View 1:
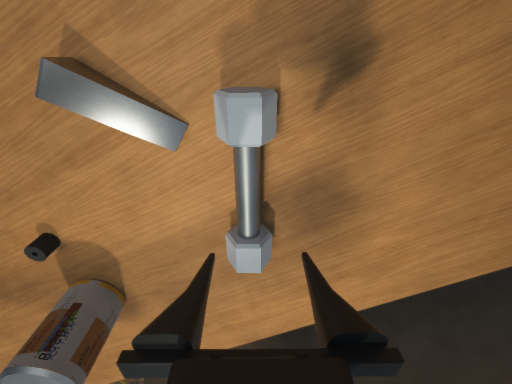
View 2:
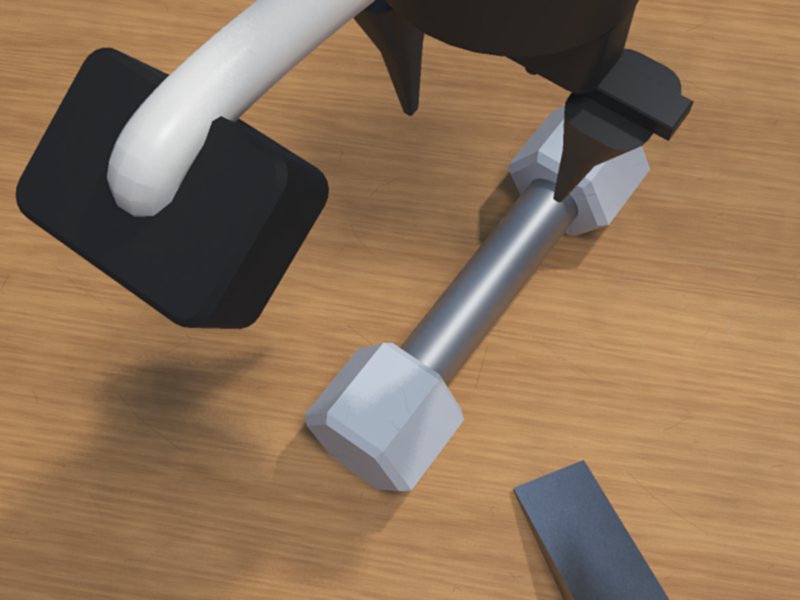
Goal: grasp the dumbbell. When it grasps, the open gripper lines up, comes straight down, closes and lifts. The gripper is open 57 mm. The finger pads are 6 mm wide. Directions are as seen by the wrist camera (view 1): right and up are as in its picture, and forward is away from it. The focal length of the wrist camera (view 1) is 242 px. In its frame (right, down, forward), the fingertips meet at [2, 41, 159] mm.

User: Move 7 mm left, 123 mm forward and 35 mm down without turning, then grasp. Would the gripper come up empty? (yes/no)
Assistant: yes
